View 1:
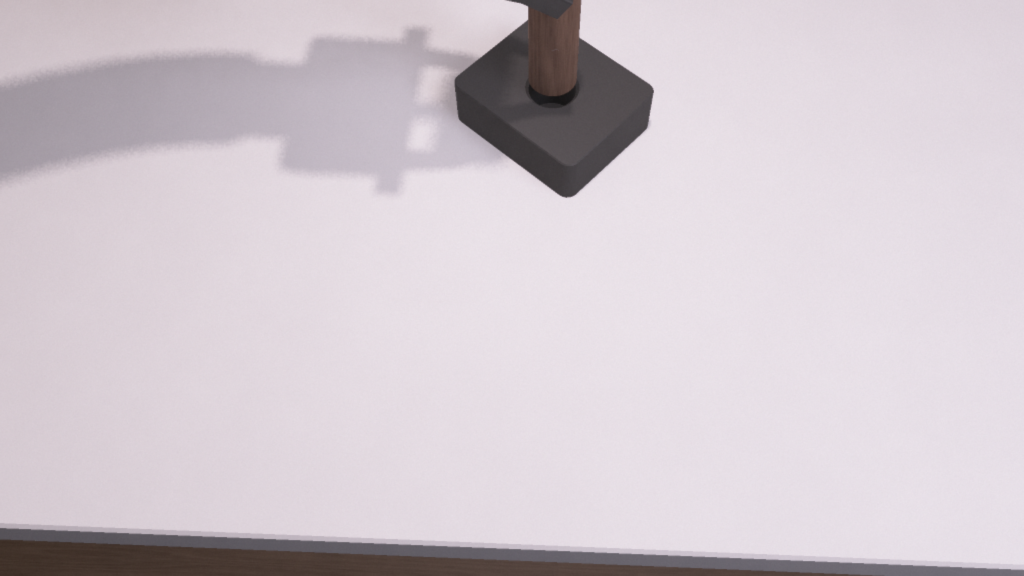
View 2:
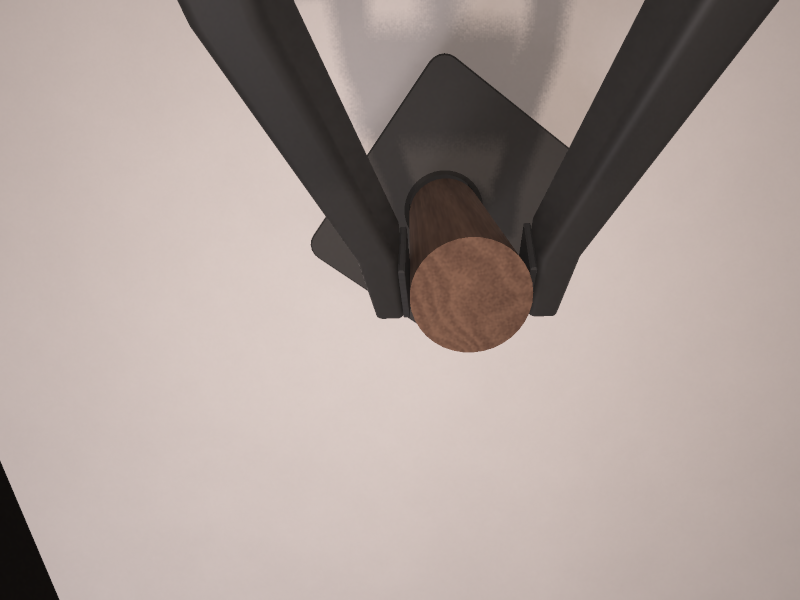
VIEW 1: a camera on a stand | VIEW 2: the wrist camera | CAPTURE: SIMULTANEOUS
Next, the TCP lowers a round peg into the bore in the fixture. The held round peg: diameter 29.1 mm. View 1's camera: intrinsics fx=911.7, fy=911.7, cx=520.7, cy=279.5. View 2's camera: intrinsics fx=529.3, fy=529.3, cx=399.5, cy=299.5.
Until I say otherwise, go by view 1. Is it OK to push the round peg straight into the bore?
Yes. It's lined up and straight, so guide it straight in.
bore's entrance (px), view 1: (552, 87)
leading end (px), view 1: (552, 77)
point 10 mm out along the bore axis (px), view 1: (552, 76)
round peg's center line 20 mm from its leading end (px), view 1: (553, 54)
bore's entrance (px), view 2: (443, 210)
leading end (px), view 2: (445, 214)
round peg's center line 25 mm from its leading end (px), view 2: (449, 228)
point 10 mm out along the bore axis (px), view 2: (445, 215)
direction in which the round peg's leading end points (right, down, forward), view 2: [0.02, -0.35, 0.94]
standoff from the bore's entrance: 9 mm
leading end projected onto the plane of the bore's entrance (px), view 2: (443, 210)
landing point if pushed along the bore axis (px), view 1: (552, 87)
